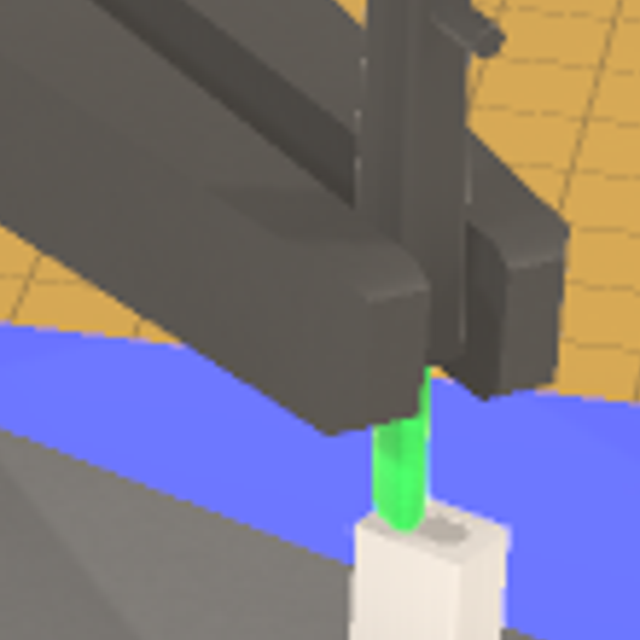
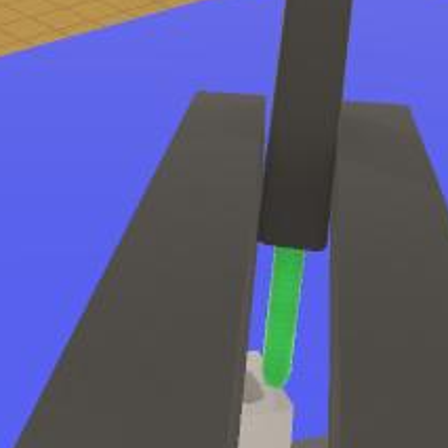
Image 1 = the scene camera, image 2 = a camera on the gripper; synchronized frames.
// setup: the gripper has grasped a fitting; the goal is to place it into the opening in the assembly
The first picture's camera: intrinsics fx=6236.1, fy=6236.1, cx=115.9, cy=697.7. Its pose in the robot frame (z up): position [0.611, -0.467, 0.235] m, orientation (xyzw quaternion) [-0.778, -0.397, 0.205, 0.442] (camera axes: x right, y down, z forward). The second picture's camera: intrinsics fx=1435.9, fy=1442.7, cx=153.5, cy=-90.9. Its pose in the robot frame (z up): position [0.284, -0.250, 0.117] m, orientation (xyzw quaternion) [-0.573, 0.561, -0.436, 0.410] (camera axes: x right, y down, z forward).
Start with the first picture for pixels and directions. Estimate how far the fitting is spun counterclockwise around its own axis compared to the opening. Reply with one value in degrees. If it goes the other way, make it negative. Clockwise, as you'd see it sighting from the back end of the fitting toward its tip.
-24.0
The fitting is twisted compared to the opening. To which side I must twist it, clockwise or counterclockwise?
Counterclockwise
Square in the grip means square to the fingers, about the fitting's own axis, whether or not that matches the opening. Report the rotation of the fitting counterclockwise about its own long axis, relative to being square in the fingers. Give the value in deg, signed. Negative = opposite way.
0.0
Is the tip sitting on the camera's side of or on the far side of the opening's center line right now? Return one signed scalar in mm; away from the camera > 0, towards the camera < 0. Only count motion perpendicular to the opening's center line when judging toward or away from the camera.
-1.2
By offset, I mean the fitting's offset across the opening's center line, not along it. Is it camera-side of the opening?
Yes.
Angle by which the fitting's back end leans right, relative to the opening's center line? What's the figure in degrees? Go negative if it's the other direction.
-1.2
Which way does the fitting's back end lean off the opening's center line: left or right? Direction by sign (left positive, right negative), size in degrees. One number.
1.2
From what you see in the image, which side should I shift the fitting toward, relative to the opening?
The right
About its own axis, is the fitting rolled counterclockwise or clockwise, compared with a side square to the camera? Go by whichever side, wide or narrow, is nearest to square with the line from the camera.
counterclockwise
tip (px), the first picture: (397, 519)
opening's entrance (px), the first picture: (432, 526)
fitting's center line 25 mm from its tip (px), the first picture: (412, 138)
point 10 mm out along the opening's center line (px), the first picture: (442, 375)
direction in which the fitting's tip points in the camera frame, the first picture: [-0.01, 0.83, 0.56]
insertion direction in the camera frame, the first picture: [-0.03, 0.85, 0.53]
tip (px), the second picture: (275, 375)
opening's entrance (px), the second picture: (241, 383)
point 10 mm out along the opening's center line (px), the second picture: (249, 262)
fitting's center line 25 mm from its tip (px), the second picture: (312, 53)
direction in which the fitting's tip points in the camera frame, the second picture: [-0.08, 0.96, 0.27]
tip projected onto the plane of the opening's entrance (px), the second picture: (274, 388)
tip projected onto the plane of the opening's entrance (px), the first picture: (396, 535)
